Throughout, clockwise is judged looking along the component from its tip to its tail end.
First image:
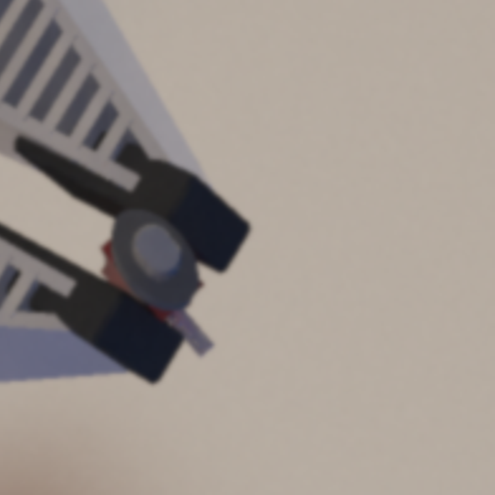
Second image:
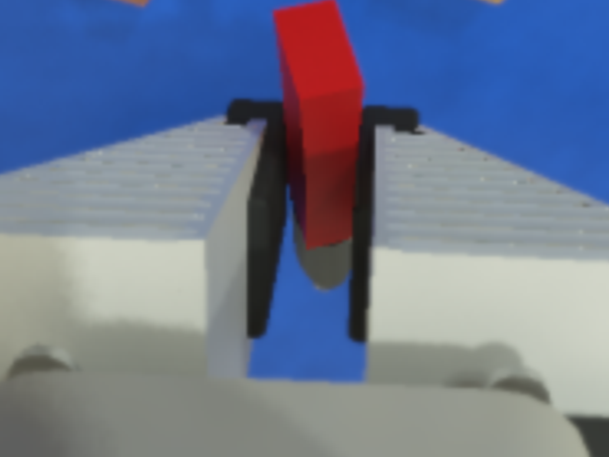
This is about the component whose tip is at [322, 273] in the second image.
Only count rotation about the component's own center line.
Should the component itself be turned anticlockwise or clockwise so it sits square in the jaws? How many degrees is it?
anticlockwise, 18°
